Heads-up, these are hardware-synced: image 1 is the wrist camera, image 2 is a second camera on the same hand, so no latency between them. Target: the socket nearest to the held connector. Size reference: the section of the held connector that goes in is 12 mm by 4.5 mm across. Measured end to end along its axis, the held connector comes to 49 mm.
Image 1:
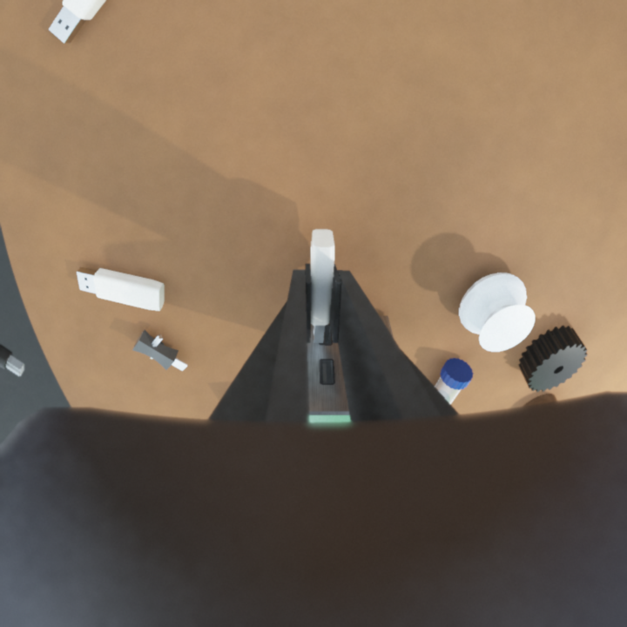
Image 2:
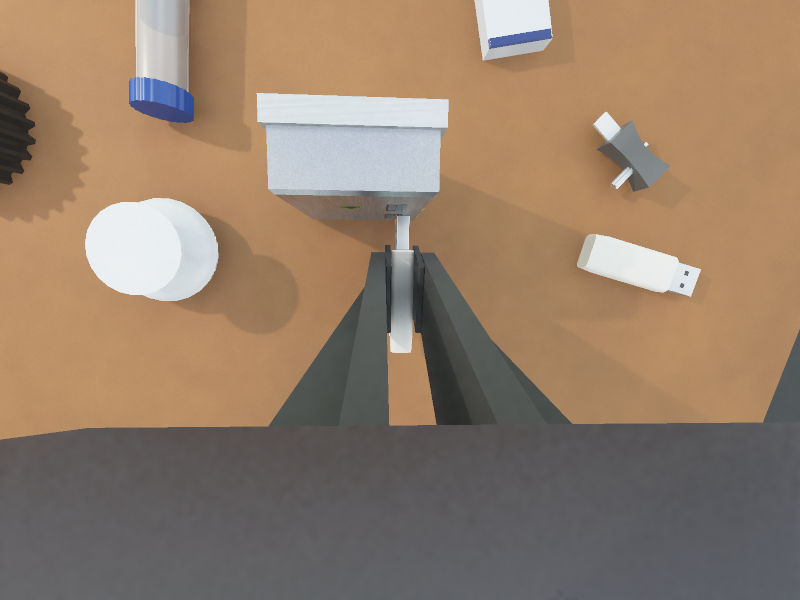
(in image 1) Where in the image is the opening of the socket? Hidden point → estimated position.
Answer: [325, 334]

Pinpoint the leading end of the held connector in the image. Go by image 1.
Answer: [317, 333]

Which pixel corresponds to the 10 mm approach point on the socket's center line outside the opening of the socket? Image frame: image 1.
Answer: [326, 318]

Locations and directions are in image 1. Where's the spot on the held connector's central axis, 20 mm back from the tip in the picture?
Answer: [319, 299]

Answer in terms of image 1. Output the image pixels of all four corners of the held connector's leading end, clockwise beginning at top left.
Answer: [312, 325], [322, 325], [323, 343], [313, 343]

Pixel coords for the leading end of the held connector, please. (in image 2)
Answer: [402, 217]

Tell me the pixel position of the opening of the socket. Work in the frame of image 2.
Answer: [393, 216]

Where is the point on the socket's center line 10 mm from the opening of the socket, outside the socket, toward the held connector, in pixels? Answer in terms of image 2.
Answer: [392, 244]

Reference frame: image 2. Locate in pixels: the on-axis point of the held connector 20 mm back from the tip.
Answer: [401, 272]

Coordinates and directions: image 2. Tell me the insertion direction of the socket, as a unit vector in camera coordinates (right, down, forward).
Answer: [0.01, -0.99, -0.12]

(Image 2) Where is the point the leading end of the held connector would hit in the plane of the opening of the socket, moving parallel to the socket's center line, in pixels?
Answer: [402, 216]

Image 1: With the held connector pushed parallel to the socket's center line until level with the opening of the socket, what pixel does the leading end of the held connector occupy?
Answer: [317, 334]
